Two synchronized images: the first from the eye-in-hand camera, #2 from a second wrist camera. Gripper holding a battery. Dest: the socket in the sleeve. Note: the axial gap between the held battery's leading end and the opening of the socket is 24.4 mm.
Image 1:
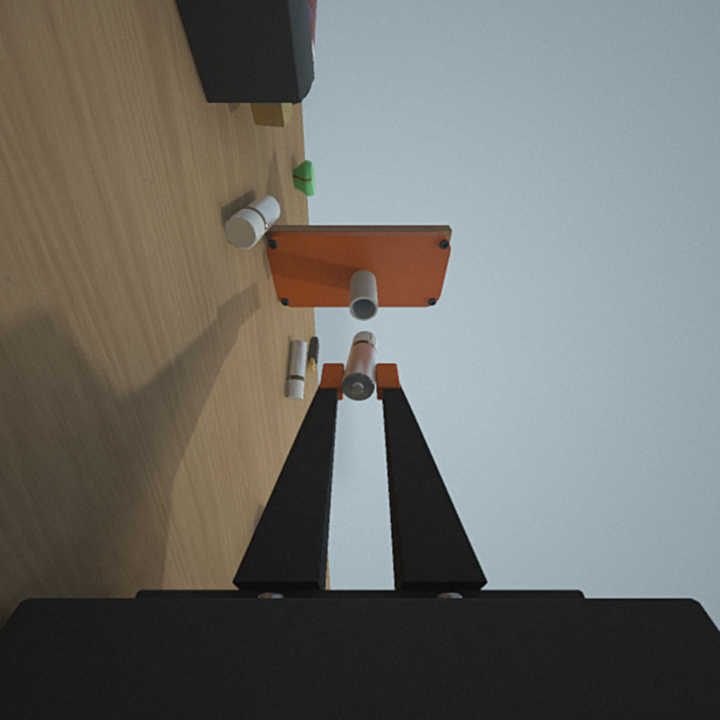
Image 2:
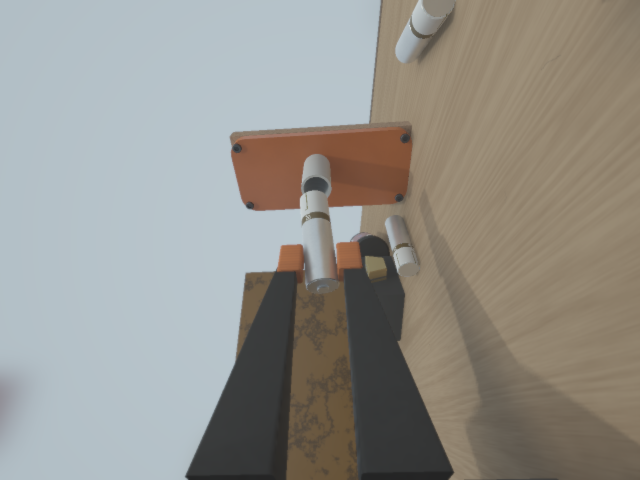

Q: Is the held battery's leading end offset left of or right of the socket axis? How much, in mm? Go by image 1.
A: 0.5 mm right
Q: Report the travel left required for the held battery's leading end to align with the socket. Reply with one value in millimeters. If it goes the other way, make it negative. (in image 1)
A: +0.5
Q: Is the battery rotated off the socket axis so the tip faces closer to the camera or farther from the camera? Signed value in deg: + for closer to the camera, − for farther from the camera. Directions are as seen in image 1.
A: -18.8
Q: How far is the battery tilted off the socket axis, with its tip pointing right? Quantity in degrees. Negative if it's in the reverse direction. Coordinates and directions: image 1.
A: +3.9
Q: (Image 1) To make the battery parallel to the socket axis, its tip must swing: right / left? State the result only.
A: Left
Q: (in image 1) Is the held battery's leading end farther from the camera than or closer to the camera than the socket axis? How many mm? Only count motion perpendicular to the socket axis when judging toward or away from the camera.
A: 5.9 mm farther
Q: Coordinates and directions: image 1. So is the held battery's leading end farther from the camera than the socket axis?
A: Yes
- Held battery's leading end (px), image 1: (364, 342)
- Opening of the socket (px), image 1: (363, 309)
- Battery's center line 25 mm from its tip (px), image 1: (361, 361)
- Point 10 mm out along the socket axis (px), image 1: (363, 318)
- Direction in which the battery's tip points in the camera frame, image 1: [0.08, -0.44, 0.90]
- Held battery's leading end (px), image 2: (313, 199)
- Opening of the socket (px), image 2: (316, 188)
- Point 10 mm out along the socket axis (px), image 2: (316, 196)
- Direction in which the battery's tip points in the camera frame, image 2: [-0.09, -0.81, 0.58]
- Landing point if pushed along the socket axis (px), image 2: (314, 179)
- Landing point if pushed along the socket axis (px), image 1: (364, 316)
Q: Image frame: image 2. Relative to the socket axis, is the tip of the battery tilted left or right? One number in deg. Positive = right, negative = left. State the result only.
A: -6.3
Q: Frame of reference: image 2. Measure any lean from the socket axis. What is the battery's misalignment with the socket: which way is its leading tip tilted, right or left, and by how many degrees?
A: Left, 6.3 degrees
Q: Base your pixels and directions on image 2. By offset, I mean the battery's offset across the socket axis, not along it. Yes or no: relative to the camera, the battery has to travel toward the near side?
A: No
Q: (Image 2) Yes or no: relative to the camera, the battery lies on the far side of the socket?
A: No
